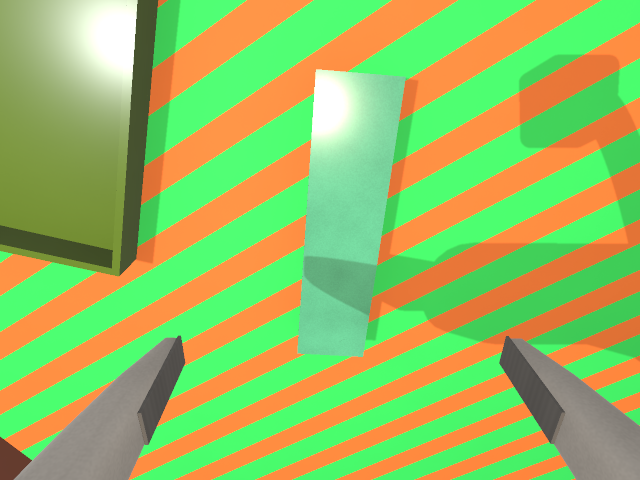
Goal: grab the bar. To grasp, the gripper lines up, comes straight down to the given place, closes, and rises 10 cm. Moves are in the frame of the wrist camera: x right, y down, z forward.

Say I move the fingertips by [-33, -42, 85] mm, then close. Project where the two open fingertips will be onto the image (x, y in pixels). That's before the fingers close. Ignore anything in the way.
[179, 227] and [368, 228]

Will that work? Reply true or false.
false

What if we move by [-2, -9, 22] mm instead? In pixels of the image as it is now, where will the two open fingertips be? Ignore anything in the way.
[198, 308] and [468, 309]
